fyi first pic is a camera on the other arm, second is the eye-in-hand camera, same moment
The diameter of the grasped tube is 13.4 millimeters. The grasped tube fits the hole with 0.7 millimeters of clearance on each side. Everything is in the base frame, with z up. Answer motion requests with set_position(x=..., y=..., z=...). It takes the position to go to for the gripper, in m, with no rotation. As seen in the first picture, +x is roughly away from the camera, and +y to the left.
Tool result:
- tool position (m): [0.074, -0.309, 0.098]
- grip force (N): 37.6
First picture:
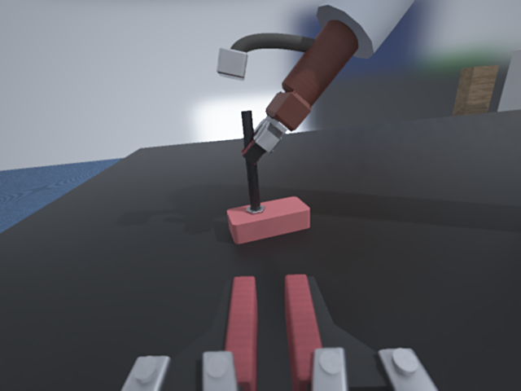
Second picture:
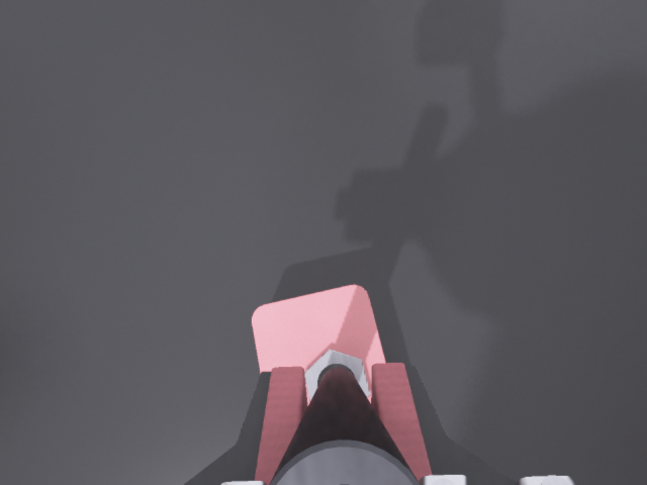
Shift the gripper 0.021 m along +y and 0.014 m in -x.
set_position(x=0.060, y=-0.288, z=0.098)
